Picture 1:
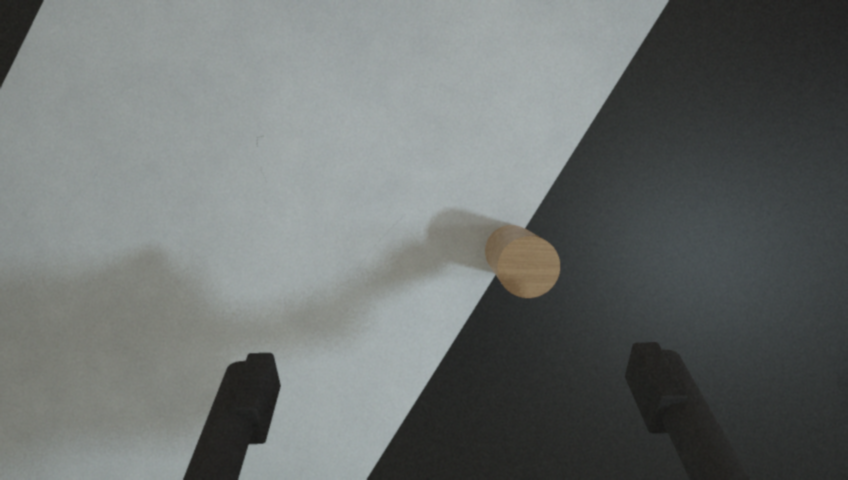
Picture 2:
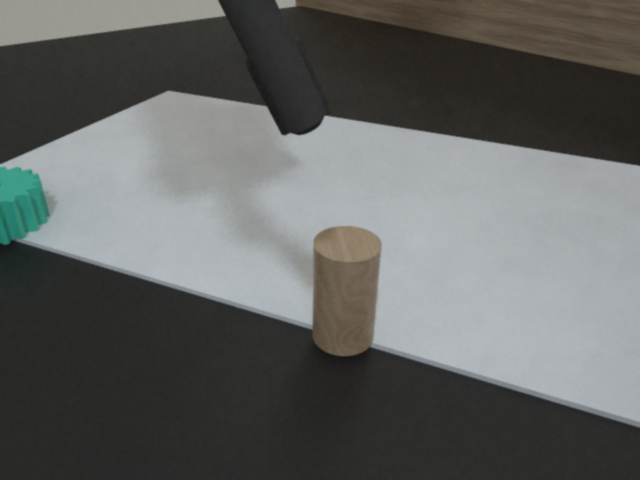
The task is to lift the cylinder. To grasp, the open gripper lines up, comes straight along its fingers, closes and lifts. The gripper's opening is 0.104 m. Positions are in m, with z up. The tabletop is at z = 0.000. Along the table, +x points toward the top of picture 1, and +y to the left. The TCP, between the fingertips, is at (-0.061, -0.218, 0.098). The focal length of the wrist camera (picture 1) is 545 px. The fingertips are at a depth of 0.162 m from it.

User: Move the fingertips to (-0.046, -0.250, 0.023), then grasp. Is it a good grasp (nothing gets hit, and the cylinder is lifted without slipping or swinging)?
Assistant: Yes.
